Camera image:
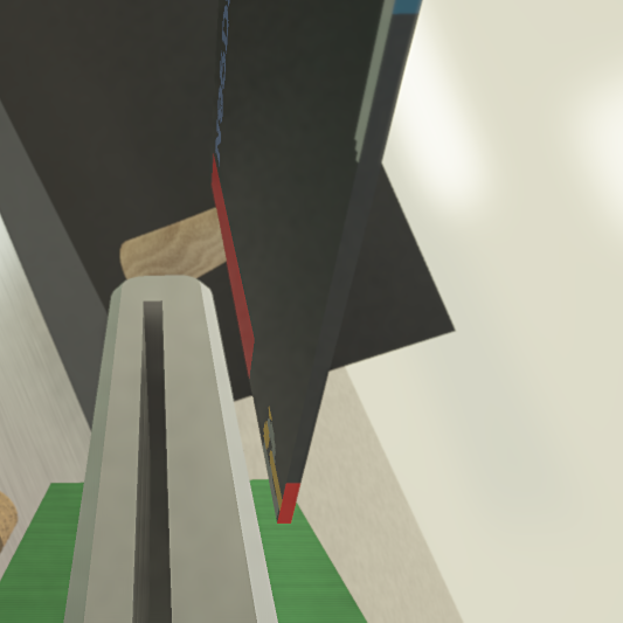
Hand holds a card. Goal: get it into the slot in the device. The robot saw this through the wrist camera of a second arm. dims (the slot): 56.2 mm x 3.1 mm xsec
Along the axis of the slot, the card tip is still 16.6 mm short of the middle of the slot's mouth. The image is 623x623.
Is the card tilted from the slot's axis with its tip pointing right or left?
Left

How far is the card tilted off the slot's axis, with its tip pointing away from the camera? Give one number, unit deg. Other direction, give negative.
10

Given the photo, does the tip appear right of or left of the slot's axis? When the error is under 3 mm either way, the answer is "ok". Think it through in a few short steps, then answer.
Tip at (235, 284), slot at (152, 410)
Gap along the axis ≈ 16.6 mm
Pushed straight in, it lands at (229, 412)
Its miss has a component of 76.9 px right
Scale that way ≈ 8.5 px/mm
Offset = 76.9 / 8.5 = 9.0 mm
Final answer: Right

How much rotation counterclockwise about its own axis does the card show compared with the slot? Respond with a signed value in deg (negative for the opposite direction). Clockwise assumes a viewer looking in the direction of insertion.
0

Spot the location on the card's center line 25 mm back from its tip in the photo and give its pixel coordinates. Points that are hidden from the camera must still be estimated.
(260, 17)

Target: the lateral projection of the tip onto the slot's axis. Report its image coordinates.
(147, 284)
